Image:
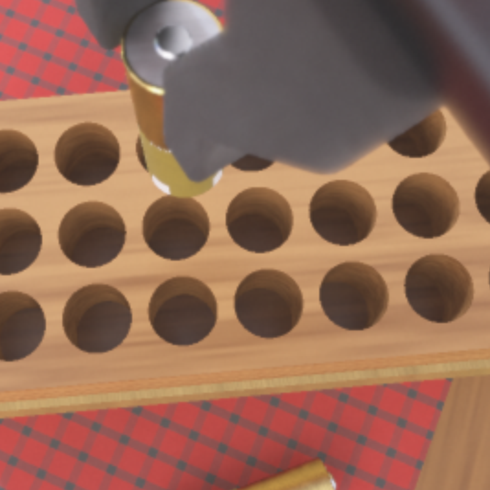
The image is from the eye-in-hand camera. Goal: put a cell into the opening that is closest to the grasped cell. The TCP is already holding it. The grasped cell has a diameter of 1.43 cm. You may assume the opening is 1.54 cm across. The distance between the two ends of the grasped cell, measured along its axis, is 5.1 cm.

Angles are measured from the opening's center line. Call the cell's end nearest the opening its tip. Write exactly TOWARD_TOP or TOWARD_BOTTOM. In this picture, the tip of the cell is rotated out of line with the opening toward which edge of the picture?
TOWARD_BOTTOM

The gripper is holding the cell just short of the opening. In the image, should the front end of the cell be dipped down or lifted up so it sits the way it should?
up

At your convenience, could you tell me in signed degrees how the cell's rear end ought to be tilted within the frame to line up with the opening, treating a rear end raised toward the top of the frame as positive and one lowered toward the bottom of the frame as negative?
-1.7°

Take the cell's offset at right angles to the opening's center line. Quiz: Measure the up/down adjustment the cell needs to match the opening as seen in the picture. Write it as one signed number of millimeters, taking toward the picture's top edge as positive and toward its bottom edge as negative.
-3 mm

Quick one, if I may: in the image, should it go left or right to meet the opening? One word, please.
left
